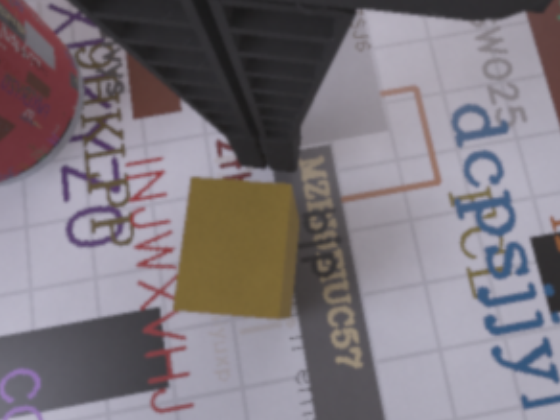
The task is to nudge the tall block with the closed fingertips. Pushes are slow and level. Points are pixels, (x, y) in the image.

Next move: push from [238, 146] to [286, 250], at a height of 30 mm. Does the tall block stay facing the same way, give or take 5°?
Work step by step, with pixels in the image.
In the image, it goes mostly down.
The center of mass is at [248, 257].
The push's line passes right of the center of mass.
Pushing down, right of the center of mass, turns it clockwise.
Answer: No
